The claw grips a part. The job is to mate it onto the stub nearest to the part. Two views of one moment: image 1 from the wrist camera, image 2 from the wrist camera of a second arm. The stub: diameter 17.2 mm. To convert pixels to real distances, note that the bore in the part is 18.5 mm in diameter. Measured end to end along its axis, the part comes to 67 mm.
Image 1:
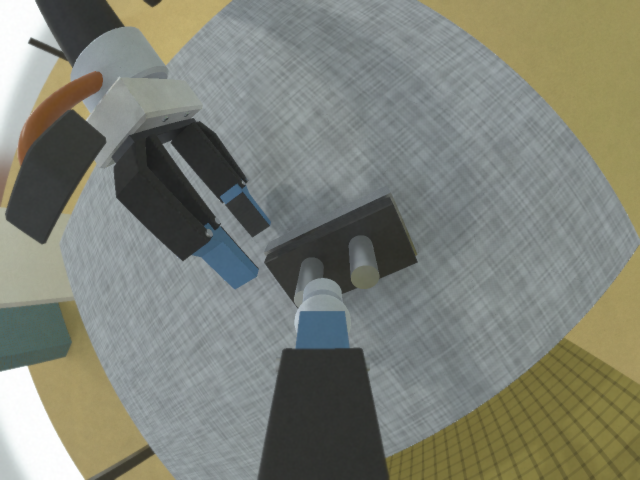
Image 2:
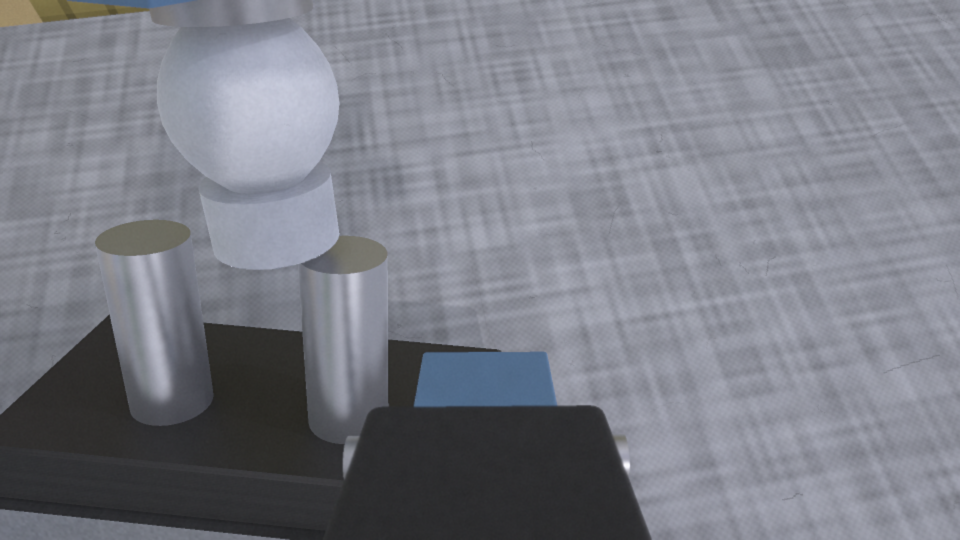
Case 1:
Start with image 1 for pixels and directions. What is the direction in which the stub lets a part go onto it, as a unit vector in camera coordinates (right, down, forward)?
[0.06, -0.45, 0.89]

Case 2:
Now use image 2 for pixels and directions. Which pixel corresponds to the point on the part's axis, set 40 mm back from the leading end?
(236, 21)

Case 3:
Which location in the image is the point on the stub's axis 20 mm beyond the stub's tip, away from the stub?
(339, 154)

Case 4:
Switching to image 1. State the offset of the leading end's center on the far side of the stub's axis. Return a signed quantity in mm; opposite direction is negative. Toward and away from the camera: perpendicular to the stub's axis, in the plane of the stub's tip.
-8.4

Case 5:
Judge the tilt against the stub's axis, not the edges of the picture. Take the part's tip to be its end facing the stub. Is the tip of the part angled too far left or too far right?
Too far left

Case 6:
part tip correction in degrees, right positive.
3

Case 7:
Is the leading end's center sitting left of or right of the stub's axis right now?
right

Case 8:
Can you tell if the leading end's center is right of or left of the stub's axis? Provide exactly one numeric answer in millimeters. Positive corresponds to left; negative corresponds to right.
-8.8

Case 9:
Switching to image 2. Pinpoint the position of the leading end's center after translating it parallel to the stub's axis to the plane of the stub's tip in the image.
(278, 252)

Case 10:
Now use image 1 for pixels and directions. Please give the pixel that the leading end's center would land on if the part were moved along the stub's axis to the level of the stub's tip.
(322, 291)

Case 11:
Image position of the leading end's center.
(322, 294)

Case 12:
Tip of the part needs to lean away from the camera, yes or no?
No

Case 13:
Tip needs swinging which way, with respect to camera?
Toward the camera.

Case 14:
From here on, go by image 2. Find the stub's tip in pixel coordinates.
(342, 253)

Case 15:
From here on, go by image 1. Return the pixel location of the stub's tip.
(307, 300)

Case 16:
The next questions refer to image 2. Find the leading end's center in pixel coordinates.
(277, 241)

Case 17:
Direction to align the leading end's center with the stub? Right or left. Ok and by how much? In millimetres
right, 12.0 mm

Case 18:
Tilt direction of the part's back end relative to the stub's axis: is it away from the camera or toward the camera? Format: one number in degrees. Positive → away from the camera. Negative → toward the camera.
-1
